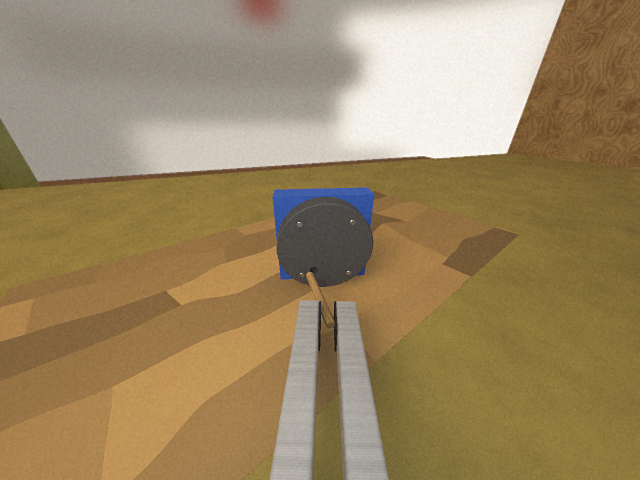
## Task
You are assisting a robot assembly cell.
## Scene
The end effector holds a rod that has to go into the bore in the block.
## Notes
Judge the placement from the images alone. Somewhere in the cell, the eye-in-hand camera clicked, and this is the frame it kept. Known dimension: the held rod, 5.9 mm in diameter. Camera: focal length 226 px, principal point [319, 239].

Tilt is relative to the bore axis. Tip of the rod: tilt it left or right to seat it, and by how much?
Right by 12°
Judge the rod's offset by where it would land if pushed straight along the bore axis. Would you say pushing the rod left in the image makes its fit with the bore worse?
Yes
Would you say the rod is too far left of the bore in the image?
Yes
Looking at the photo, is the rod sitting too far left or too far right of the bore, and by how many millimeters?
Too far left, 3.9 mm
